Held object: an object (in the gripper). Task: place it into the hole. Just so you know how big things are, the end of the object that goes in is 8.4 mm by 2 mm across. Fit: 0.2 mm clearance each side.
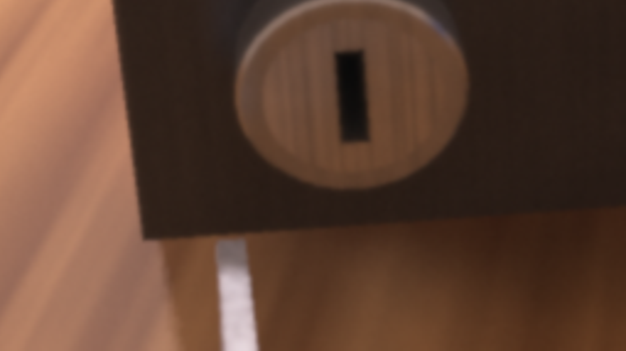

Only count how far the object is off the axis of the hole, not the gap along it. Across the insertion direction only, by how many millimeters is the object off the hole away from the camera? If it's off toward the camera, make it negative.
+8.0 mm

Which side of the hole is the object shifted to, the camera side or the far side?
The far side, 8.0 mm.

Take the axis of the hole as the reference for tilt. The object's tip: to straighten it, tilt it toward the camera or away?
Toward, by 10°.

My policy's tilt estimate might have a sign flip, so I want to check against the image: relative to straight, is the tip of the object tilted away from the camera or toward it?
The tip is tilted away from the camera.

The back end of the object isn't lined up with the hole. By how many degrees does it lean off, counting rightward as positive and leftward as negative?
+3°

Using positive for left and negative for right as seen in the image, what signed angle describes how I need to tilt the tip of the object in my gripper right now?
-3°
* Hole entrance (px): [352, 96]
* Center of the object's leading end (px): [231, 270]
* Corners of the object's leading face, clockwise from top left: [217, 255], [243, 254], [245, 284], [218, 286]
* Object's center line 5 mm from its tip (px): [234, 308]
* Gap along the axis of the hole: 9.5 mm
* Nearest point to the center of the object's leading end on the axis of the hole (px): [362, 175]
